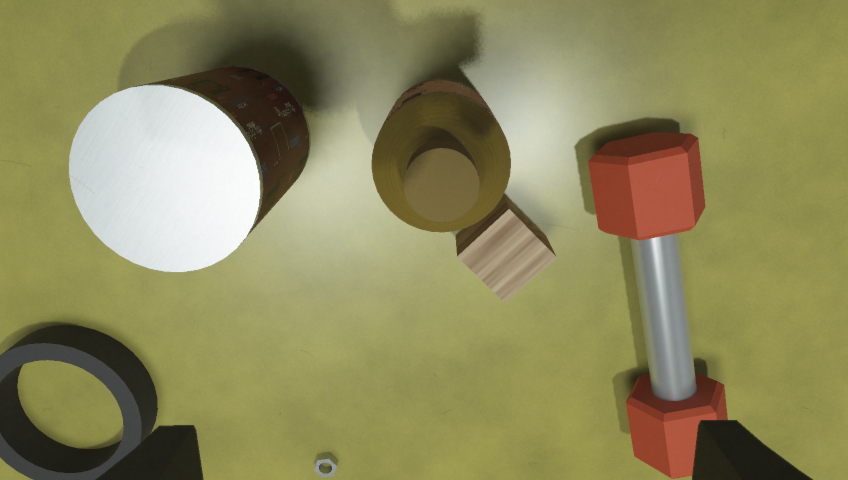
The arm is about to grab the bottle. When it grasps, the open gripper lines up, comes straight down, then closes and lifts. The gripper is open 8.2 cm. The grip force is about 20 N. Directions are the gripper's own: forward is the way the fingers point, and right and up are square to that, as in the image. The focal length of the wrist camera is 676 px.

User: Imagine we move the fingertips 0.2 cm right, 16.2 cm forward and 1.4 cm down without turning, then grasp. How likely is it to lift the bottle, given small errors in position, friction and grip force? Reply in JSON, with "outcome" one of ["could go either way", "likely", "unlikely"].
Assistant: {"outcome": "unlikely"}
